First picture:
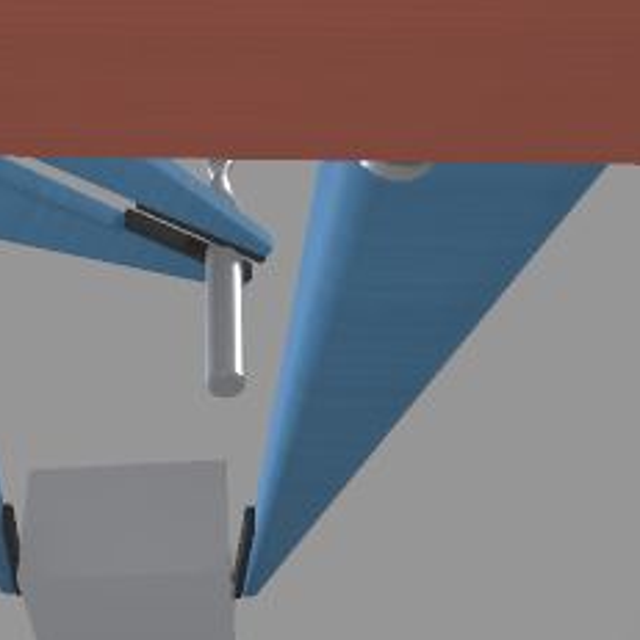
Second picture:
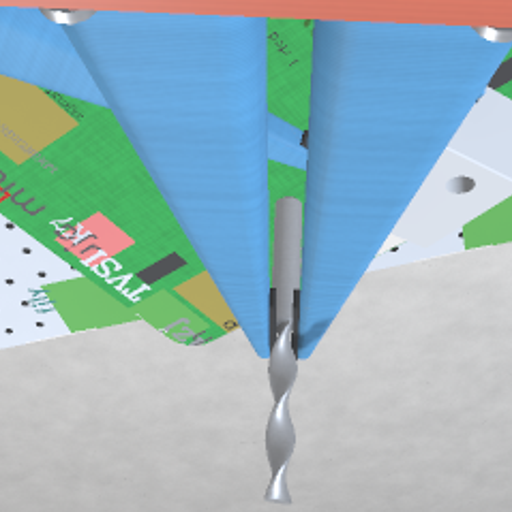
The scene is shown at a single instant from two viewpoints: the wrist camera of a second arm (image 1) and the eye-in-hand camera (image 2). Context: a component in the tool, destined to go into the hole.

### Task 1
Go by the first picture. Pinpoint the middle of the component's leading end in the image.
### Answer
[226, 386]

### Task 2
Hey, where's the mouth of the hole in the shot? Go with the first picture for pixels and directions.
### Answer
[88, 517]

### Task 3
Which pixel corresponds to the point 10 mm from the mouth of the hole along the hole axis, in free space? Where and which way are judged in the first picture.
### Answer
[92, 470]

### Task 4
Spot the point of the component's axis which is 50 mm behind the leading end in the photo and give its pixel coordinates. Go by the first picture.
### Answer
[222, 173]

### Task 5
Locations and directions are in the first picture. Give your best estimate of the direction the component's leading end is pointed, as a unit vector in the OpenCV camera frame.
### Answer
[-0.03, 0.80, -0.60]

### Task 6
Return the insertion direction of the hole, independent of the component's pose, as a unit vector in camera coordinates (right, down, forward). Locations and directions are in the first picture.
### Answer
[-0.03, 0.80, -0.60]

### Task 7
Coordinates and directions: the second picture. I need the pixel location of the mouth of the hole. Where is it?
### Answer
[460, 185]

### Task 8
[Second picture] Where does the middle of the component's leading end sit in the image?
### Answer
[289, 202]

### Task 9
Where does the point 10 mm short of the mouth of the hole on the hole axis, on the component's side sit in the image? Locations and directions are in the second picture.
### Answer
[462, 227]

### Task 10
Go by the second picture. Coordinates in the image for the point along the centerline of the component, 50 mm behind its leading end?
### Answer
[280, 436]

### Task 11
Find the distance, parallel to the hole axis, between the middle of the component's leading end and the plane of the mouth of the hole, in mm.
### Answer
2 mm

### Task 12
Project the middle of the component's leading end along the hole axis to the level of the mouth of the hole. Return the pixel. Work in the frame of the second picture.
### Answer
[289, 194]

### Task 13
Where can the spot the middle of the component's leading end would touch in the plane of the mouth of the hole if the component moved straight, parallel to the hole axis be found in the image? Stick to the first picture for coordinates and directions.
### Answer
[226, 396]

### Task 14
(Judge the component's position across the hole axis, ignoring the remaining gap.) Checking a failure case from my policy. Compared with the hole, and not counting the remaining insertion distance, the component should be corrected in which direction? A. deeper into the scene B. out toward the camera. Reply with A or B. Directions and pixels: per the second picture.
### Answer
B

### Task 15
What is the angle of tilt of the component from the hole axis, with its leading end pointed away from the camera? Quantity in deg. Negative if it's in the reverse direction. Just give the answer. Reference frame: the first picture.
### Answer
0
